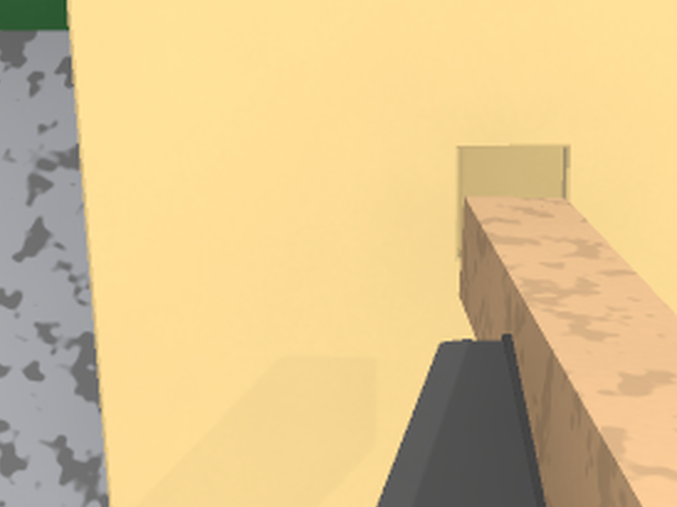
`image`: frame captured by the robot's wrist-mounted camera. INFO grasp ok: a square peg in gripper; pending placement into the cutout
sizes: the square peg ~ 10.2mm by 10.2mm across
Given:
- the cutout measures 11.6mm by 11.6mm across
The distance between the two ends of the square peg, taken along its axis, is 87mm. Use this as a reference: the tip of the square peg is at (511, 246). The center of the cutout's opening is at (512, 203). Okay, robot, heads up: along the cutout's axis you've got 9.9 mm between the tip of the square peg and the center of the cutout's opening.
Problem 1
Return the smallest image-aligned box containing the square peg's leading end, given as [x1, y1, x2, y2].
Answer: [462, 199, 561, 292]

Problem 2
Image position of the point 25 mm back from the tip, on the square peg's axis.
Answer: (554, 315)

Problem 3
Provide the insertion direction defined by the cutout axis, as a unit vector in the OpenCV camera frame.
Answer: [-0.06, -0.32, 0.95]

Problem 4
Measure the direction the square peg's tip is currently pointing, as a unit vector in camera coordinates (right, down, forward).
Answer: [-0.05, -0.34, 0.94]

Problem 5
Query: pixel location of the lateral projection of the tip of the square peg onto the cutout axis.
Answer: (527, 220)

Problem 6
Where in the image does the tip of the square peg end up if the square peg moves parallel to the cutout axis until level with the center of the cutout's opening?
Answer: (497, 228)

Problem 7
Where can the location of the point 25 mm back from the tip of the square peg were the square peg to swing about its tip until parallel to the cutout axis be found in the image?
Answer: (557, 308)

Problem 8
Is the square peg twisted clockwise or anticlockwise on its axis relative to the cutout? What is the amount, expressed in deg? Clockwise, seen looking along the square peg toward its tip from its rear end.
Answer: 3 degrees clockwise

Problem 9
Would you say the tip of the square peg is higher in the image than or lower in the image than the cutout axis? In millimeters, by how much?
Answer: 2.7 mm lower

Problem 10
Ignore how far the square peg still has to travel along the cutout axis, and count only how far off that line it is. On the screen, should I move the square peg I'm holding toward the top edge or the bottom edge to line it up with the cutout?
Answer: top

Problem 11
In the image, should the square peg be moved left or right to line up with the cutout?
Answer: Right

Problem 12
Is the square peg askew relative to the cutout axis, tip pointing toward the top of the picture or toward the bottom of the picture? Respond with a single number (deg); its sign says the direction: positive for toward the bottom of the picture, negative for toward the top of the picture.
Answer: -1

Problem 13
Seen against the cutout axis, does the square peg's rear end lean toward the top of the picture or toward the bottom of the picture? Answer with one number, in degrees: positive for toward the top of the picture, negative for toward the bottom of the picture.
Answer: -1

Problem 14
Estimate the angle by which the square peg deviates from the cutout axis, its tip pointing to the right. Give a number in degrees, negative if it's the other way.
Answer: 0
